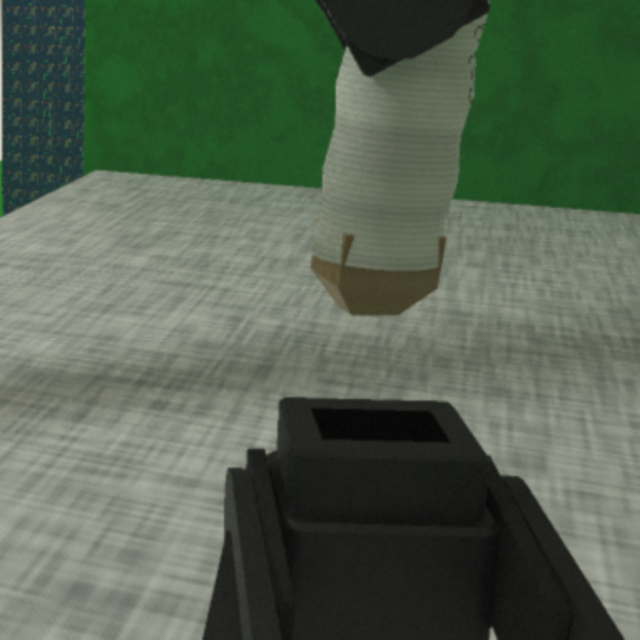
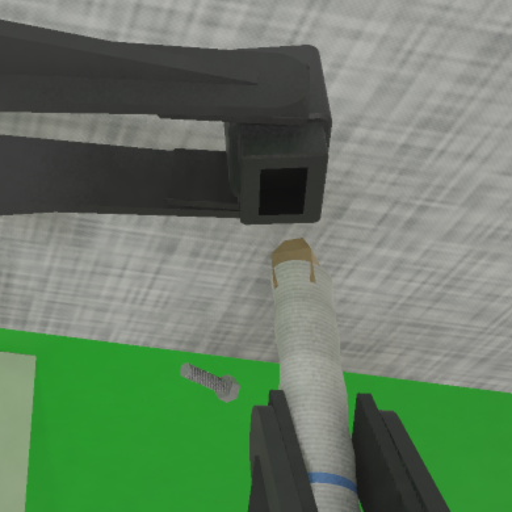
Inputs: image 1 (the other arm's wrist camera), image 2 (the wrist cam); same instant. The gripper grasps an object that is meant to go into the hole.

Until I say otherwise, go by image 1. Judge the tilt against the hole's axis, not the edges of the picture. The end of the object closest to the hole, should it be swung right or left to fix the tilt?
It should be swung right.

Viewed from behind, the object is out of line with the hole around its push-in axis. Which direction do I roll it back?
Clockwise

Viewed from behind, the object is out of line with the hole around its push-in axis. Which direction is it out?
Counterclockwise

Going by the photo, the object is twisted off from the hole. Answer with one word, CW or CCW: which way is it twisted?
CCW

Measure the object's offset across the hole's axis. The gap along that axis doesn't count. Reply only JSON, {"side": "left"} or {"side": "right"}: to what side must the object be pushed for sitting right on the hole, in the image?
{"side": "right"}

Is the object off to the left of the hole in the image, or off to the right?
It's off to the left.

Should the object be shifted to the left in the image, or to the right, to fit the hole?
It should be shifted to the right.

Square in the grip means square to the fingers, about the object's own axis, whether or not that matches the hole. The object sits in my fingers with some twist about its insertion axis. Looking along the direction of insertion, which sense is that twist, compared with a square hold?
Counterclockwise

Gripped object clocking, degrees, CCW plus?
+23.7°

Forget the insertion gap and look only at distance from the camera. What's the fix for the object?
Move it toward the camera.

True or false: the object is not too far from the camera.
False
